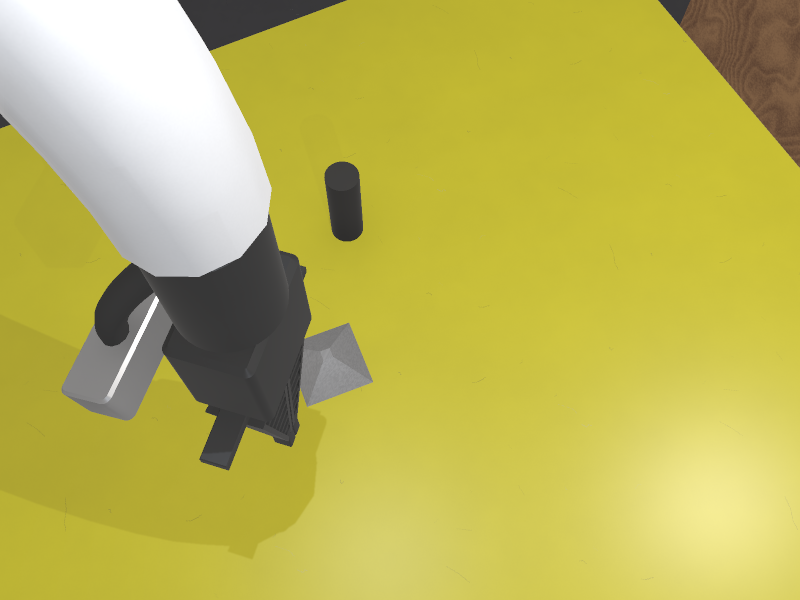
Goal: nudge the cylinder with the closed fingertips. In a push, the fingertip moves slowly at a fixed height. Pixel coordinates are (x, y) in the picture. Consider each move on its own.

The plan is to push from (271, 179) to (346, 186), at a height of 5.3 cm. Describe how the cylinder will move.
It starts to tip over.

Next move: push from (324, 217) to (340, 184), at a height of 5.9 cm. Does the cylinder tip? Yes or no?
Yes
